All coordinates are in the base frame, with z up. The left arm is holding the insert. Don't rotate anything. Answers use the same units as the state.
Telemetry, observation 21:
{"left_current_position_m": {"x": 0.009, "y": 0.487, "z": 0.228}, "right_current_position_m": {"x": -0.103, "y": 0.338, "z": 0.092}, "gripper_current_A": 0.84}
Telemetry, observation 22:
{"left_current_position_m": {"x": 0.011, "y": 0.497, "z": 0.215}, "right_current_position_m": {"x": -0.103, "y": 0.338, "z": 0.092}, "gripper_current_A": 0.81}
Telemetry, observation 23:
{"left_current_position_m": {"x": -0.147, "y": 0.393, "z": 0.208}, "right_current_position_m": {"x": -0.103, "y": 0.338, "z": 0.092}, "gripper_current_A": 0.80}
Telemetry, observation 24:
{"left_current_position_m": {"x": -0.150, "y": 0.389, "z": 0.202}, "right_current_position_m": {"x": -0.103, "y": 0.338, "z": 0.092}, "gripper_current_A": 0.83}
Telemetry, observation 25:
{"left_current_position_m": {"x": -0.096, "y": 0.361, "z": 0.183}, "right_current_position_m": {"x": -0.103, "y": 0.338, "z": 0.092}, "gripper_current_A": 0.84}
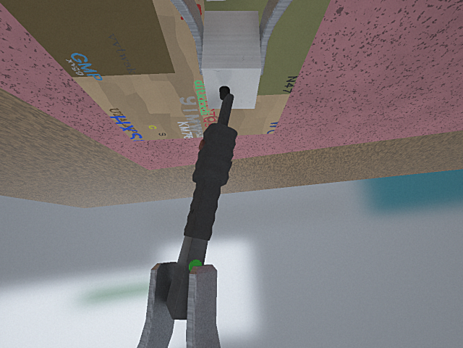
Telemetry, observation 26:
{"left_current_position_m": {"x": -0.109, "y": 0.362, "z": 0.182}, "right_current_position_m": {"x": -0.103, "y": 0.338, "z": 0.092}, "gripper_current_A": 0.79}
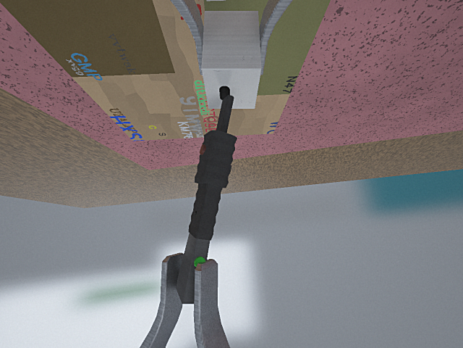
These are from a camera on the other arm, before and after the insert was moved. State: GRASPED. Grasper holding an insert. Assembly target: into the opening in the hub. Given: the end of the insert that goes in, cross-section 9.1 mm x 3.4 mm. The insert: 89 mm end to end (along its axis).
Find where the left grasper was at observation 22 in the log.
{"x": 0.011, "y": 0.497, "z": 0.215}
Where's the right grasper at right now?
{"x": -0.103, "y": 0.338, "z": 0.092}
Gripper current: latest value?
0.79 A
